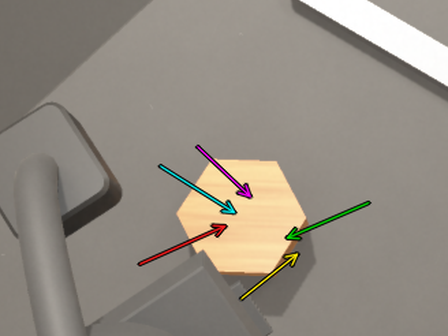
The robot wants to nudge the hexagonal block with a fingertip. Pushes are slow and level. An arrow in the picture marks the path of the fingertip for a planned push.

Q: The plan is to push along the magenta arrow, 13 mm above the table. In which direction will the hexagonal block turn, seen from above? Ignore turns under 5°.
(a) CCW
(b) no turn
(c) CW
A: c
